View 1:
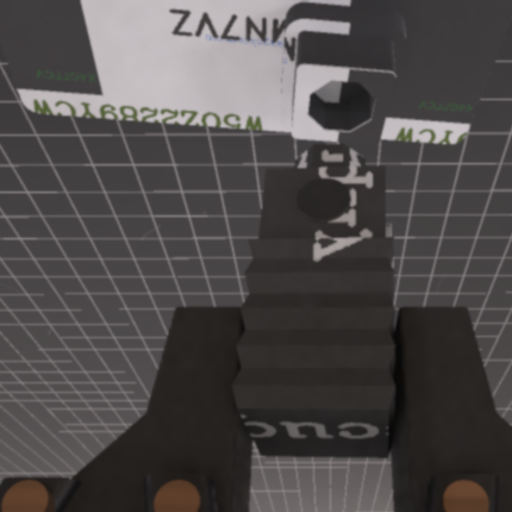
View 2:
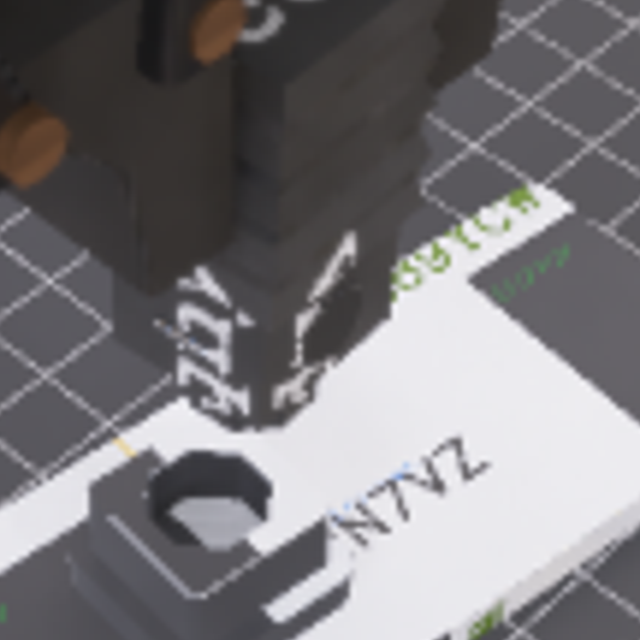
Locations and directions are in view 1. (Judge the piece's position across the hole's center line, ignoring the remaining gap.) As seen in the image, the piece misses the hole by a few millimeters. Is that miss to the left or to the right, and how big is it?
To the left, 1.7 mm
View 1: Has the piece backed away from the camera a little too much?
No
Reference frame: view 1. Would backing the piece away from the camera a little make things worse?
No
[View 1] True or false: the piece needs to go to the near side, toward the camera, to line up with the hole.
False
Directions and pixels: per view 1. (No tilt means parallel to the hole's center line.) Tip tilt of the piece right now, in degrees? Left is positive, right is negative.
-2.4°
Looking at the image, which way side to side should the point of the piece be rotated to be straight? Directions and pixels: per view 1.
Left
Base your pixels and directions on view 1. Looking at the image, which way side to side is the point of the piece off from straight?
Right
